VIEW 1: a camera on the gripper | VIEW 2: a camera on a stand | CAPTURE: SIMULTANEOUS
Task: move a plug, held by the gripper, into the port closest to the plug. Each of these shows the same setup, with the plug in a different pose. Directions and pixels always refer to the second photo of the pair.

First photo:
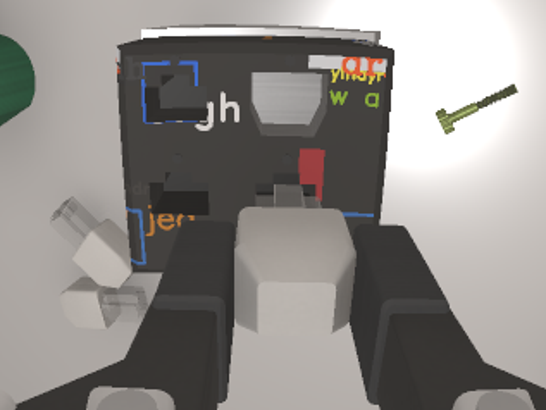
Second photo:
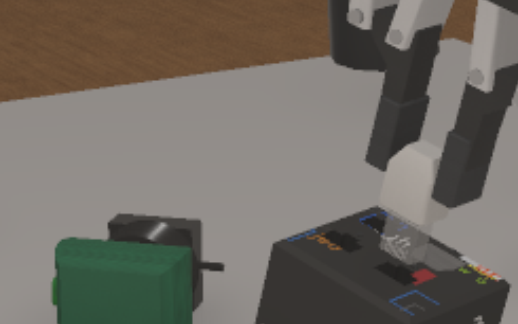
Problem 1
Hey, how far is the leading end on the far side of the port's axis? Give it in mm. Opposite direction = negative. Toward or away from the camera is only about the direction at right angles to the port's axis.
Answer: 0.0
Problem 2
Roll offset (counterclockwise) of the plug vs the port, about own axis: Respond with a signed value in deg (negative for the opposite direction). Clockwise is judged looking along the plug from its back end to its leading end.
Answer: 0
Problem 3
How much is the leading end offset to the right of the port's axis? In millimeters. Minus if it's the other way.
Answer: 0.0
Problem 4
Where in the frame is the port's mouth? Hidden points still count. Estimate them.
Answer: (396, 273)
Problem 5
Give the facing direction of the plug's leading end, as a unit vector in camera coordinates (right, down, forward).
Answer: [-0.12, 0.90, 0.43]

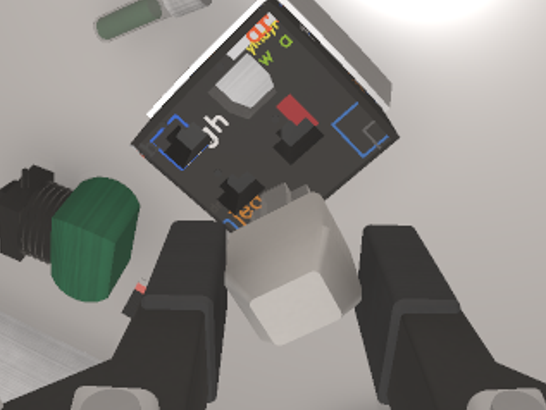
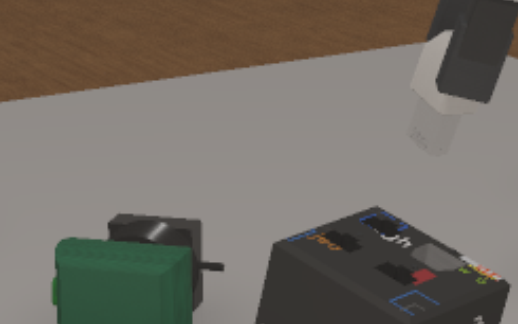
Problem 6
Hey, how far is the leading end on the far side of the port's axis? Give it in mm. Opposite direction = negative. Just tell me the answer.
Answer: 2.8
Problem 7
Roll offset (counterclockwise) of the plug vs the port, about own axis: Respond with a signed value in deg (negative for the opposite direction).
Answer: -16
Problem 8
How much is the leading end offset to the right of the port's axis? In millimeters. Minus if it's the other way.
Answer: -0.8
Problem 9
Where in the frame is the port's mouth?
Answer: (396, 273)
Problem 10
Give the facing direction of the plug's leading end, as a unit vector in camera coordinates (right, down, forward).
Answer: [-0.20, 0.86, 0.46]
